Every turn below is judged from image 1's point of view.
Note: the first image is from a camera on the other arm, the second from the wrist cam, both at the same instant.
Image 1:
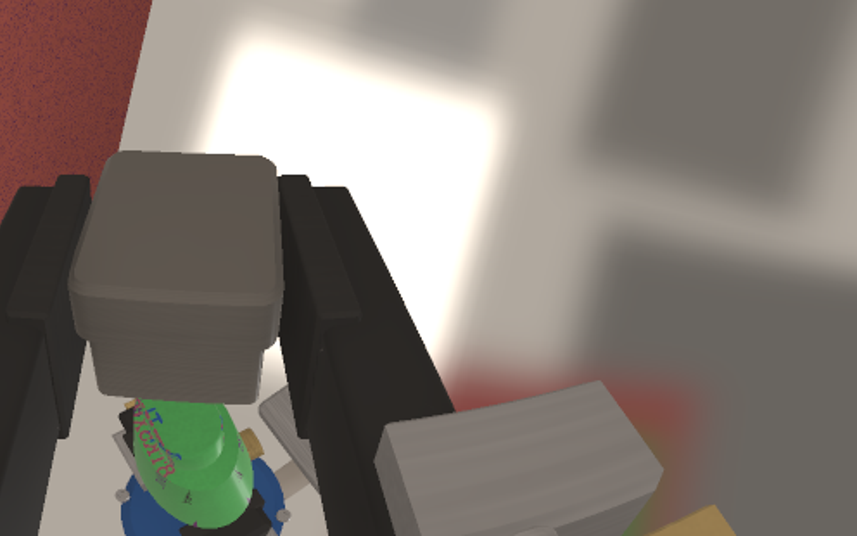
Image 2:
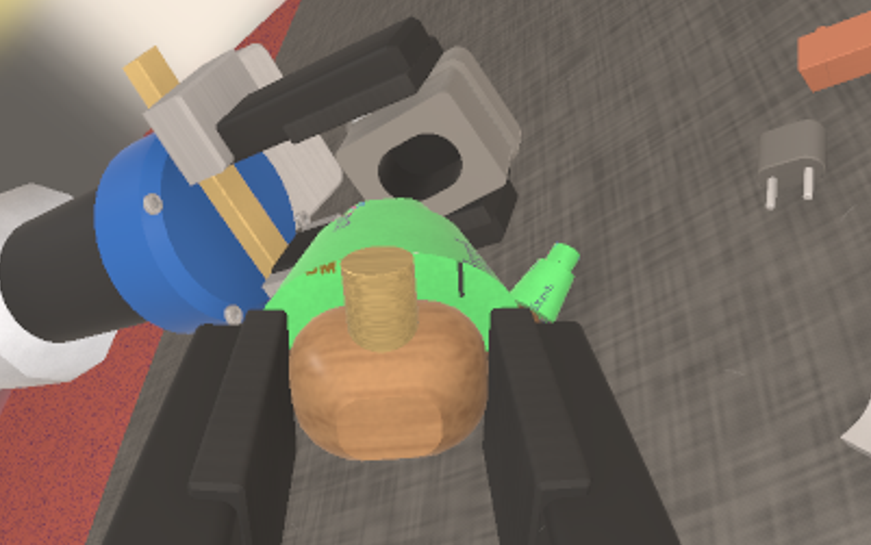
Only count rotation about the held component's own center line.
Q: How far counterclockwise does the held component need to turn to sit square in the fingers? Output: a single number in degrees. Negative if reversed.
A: 4
